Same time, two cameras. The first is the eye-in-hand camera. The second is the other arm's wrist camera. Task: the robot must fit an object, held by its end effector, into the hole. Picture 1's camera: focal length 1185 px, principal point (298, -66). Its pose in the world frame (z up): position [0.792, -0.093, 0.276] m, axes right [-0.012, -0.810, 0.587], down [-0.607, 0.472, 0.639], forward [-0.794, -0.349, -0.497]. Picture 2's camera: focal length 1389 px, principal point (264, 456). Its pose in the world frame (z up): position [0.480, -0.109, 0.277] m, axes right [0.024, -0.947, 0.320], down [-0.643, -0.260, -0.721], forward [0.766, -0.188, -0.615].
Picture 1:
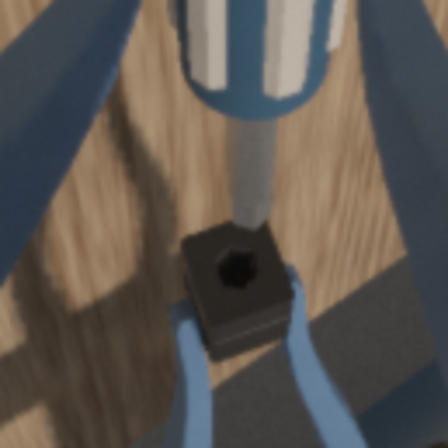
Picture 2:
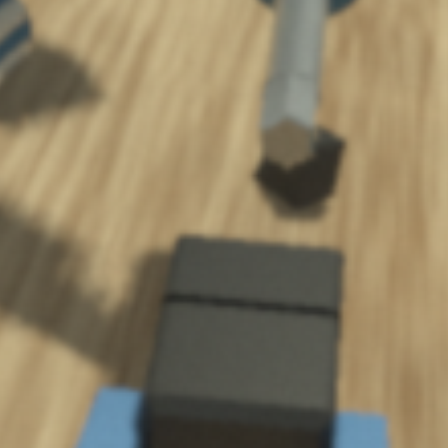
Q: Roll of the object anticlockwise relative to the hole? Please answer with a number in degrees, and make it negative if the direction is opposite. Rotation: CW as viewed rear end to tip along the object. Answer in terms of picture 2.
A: -6
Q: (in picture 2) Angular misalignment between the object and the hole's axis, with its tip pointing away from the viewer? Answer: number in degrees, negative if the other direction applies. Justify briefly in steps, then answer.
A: Tip at (286, 142)
30 mm back along its center line: (299, 21)
If it were straight, that would be at (300, 20)
The difference has a component of 1.2 px away from the viewer
At about 7.39 px/mm, that's 1.2 / 7.39 = 0.2 mm
Its rear end leans asin(0.2 / 30) = 0° that way
So: 0
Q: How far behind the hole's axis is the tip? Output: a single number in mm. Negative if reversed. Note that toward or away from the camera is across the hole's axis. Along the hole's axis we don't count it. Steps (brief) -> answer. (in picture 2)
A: Picture 2: tip at (286, 142), hole at (254, 313)
Picture 1: tip at (249, 210), hole at (237, 267)
Let g be the gap along the axis, d the offset away from picture 2's camera, and s the offset to the right in picture 2
s ≈ 1.0 mm
In picture 2 it looks 19.4 mm out along the axis: 0.61 g - 0.79 d = 19.4
In picture 1 it looks 8.6 mm out along the axis: 0.33 g + 0.87 d + 0.37 s = 8.6
Solving: g = 29.5 mm, d = -1.7 mm
So: -1.7
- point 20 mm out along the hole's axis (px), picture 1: (238, 225)
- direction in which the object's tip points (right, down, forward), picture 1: [-0.05, 0.58, 0.81]
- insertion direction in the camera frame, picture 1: [-0.05, 0.57, 0.82]
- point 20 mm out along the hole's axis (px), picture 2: (269, 200)
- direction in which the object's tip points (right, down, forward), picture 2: [-0.07, 0.68, -0.73]
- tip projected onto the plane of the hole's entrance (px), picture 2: (267, 300)
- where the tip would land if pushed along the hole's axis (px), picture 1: (246, 274)
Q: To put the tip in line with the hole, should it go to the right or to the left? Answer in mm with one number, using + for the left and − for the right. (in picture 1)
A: +1.6
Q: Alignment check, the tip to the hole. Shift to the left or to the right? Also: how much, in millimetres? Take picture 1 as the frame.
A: 1.6 mm left
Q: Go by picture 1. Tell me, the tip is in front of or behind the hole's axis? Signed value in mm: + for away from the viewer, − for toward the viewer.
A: -1.2
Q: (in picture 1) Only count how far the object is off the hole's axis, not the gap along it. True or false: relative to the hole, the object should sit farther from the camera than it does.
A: True
